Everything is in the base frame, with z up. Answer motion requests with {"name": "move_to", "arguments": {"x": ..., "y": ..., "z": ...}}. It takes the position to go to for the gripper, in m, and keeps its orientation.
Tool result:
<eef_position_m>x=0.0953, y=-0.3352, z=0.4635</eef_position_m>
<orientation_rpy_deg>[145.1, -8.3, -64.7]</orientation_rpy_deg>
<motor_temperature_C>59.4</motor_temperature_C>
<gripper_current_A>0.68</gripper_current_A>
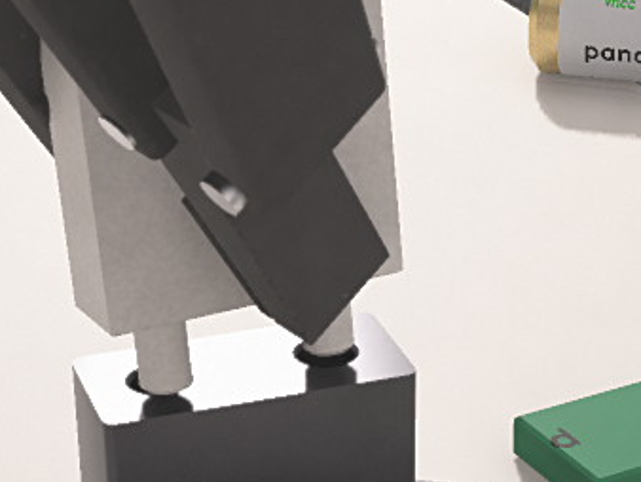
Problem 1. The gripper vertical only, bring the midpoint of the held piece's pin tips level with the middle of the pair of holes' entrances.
{"name": "move_to", "arguments": {"x": 0.0953, "y": -0.3352, "z": 0.4621}}
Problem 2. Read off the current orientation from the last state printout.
[145.1, -8.3, -64.7]
